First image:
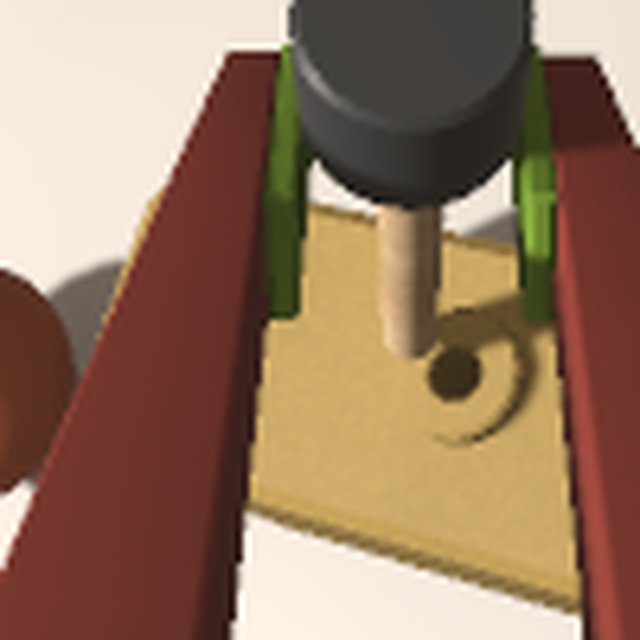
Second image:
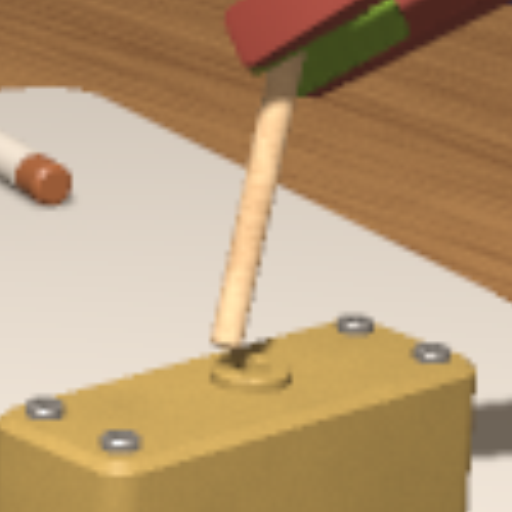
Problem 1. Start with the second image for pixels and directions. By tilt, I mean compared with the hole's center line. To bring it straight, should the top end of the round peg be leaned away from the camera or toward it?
Lean it 22 degrees toward the camera.
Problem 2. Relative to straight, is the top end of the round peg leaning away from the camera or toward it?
It leans 22 degrees away from the camera.
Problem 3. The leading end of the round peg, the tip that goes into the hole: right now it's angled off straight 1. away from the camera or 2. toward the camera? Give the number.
2
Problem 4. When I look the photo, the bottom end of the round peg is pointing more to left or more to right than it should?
left
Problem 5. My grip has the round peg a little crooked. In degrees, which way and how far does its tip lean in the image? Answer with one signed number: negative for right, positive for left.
9°
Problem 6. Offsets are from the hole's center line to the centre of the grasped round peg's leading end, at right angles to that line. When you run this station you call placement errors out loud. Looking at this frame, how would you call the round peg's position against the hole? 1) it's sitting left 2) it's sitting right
1
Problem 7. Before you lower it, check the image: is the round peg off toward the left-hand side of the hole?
Yes
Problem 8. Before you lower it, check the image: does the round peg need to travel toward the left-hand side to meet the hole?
No
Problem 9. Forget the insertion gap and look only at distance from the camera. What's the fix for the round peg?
Move it away from the camera.
